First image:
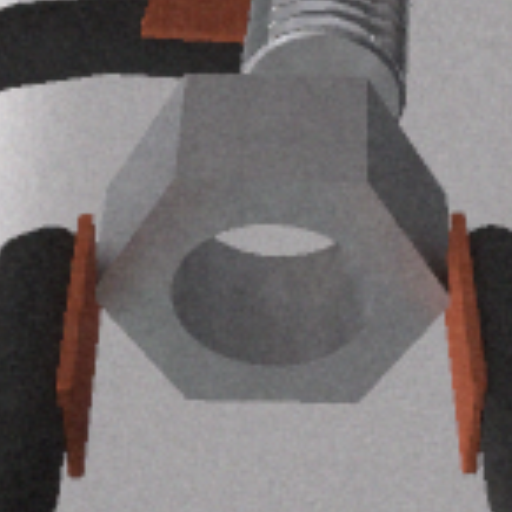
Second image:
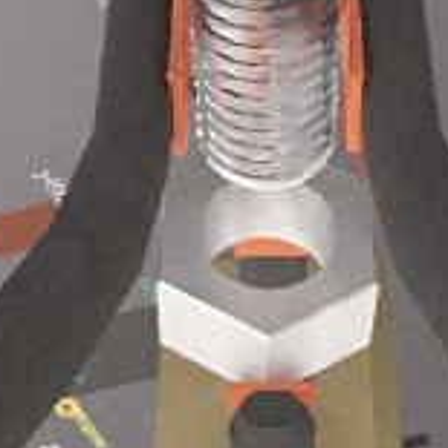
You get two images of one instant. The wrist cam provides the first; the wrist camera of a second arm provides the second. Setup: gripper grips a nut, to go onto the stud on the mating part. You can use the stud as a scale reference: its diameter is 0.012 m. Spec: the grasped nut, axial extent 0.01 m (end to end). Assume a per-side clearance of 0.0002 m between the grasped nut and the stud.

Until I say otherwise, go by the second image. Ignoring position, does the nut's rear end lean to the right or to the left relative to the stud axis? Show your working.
Leading end at [267, 230]
10 mm back along its center line: [265, 290]
If it were straight, that would be at [268, 294]
The difference has a component of 3.4 px to the left
At about 10.59 px/mm, that's 3.4 / 10.59 = 0.3 mm
Its rear end leans asin(0.3 / 10) = 2° that way, so its leading end points to the right
Answer: left

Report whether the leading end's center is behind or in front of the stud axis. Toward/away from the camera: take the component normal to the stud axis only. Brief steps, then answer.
The second image: leading end at [267, 230], stud at [267, 138]
The first image: leading end at [277, 188], stud at [321, 100]
Let g be the gap along the axis, d the offset away from the second image's camera, and s the offset to the right in the second image
s ≈ -0.1 mm
In the second image it looks 8.2 mm out along the axis: 0.65 g - 0.76 d = 8.2
In the first image it looks -2.3 mm across the axis (right is positive): 1.0 d - 0.06 s = -2.3
Solving: g = 9.9 mm, d = -2.3 mm
Answer: in front

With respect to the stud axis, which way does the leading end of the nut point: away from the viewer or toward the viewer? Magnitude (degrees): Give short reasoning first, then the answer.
Leading end at [267, 230]
10 mm back along its center line: [265, 290]
If it were straight, that would be at [268, 294]
The difference has a component of 4.0 px away from the viewer
At about 8.87 px/mm, that's 4.0 / 8.87 = 0.5 mm
Its rear end leans asin(0.5 / 10) = 3° that way, so its leading end points toward the viewer
Answer: 3° toward
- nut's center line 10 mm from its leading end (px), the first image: [272, 295]
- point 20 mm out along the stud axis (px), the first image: [302, 294]
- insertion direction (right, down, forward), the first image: [0.04, -0.67, 0.74]
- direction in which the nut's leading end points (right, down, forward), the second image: [0.03, -0.69, -0.72]
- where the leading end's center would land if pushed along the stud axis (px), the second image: [267, 159]
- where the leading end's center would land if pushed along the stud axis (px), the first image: [288, 99]

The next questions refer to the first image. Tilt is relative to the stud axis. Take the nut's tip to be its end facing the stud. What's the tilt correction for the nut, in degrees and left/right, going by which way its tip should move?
3° right
